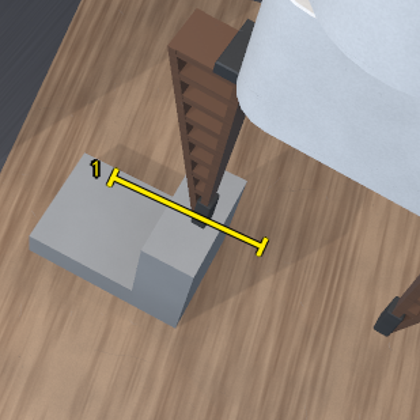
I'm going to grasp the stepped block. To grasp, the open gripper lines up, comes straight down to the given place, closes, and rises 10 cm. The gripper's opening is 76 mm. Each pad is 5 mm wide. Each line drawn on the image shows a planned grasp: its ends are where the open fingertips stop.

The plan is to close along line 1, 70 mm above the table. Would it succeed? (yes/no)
no
